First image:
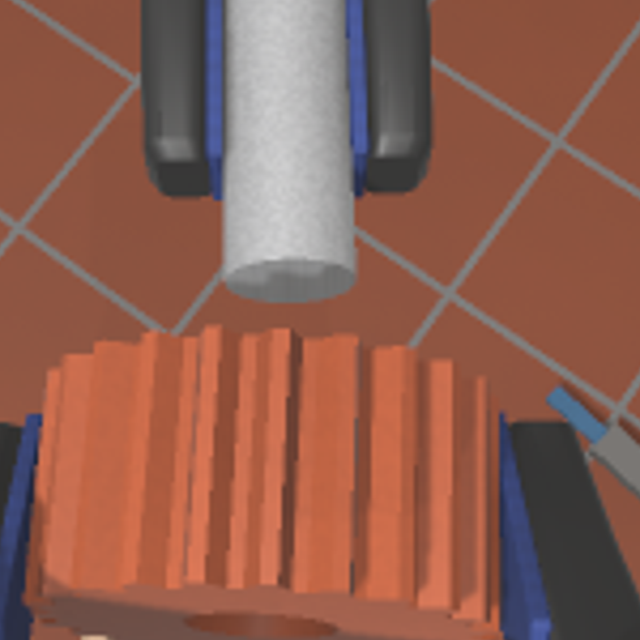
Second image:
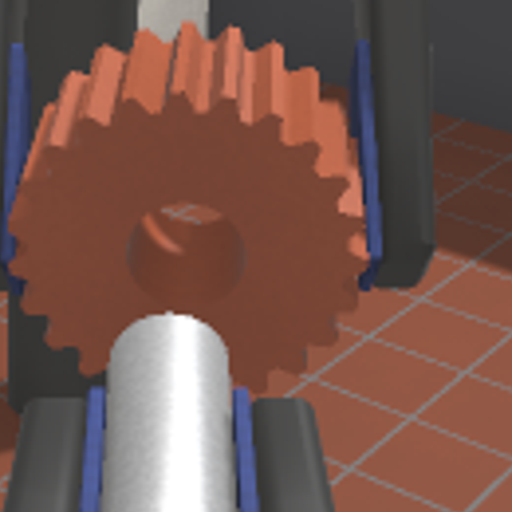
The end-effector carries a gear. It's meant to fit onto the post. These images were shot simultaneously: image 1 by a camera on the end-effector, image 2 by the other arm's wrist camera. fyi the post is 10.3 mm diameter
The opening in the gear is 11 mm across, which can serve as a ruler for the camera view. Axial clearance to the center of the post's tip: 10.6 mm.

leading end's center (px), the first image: (272, 397)
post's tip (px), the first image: (290, 281)
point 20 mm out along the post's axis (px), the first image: (296, 539)
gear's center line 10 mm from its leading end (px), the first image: (265, 535)
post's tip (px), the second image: (168, 364)
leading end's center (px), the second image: (186, 256)
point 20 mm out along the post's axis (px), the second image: (168, 248)
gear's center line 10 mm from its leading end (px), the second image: (191, 204)
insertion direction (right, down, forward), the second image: [0.00, 0.44, -0.90]
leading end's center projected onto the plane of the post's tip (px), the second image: (187, 319)
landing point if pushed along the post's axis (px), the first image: (269, 261)
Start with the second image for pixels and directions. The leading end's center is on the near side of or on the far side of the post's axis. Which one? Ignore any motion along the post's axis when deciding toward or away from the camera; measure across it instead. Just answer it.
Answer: near side
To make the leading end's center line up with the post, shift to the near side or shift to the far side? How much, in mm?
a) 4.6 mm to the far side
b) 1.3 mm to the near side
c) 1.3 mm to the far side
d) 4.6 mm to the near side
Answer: a
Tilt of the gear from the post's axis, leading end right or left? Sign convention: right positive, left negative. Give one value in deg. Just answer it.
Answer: -4
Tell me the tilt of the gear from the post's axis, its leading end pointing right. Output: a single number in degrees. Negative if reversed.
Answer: -4
